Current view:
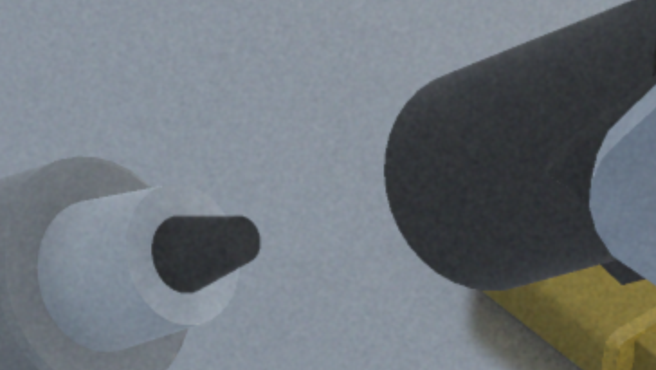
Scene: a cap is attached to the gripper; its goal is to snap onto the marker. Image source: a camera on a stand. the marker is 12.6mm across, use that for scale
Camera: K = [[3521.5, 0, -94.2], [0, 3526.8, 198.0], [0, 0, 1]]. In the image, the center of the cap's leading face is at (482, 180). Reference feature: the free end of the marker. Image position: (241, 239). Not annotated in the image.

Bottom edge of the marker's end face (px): (247, 262)
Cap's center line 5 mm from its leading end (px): (517, 168)
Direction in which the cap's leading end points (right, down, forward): [-0.34, 0.16, 0.93]
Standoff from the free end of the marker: 27.3 mm
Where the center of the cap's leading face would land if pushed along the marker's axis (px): (244, 241)
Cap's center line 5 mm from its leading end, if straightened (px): (530, 168)
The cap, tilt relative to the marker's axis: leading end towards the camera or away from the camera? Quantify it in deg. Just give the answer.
Away, 12.9°
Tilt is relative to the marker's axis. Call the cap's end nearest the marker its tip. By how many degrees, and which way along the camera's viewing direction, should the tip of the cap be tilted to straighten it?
12.9° toward the camera
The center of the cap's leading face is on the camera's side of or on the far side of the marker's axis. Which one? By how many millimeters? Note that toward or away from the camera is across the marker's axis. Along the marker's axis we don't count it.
Far side, 0.2 mm
